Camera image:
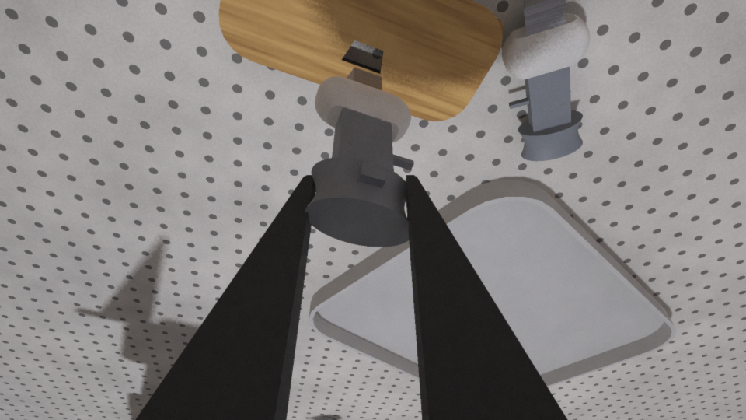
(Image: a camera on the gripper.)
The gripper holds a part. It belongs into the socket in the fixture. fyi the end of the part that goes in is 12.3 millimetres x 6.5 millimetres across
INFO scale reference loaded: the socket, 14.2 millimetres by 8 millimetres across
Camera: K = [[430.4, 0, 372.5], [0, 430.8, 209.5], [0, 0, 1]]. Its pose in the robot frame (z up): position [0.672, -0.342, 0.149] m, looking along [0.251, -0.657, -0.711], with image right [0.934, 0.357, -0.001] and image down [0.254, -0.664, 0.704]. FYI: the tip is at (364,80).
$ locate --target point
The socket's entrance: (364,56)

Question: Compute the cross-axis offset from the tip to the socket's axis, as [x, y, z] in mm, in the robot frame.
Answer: [0.0, -0.2, 0.0]

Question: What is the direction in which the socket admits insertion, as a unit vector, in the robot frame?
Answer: [0.00, 0.00, -1.00]

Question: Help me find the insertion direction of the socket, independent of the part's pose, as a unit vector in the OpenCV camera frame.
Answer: [0.00, -0.70, 0.71]

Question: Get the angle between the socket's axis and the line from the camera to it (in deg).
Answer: 25.1°

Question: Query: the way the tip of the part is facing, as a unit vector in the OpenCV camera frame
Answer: [0.00, -0.70, 0.71]

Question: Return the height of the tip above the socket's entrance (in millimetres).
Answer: 17 mm

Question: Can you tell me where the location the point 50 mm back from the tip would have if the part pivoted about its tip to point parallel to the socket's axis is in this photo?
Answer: (361,189)

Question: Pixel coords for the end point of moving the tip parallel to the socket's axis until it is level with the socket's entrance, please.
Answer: (365,56)
